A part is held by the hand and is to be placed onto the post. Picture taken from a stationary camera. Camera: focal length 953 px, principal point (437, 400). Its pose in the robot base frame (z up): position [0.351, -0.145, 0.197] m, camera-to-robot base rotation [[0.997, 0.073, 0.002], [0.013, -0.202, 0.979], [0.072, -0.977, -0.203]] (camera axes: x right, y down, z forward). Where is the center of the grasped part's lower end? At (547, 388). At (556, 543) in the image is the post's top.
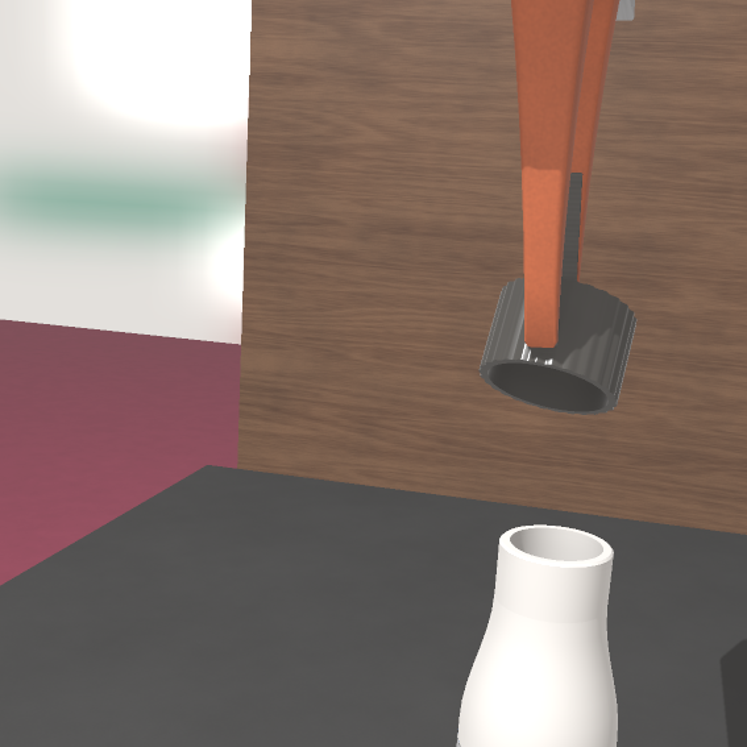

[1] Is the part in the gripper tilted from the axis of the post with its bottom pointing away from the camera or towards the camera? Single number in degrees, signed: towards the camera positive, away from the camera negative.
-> 29

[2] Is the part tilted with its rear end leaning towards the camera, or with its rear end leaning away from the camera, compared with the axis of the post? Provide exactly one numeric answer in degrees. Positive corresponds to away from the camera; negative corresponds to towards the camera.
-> 29

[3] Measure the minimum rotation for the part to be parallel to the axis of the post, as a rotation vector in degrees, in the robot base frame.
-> [28, -12, 0]

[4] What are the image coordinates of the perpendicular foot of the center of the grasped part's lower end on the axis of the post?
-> (572, 389)

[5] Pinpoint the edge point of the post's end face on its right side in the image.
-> (611, 550)

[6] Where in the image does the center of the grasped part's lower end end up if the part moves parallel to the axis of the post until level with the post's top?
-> (532, 542)

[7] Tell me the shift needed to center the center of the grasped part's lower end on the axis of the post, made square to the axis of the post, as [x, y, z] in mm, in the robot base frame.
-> [5.3, 0.6, 0.0]

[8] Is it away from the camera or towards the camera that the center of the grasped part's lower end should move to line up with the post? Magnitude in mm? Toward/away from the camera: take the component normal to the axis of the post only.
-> 1 mm away

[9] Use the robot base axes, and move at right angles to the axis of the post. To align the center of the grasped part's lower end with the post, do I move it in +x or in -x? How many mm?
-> 5 mm +x

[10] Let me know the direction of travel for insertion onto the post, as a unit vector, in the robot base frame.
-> [0.00, 0.00, -1.00]

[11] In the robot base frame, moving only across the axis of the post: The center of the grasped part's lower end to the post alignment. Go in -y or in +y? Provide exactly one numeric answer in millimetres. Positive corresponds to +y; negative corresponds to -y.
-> 1

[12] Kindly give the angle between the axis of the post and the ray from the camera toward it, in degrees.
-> 70
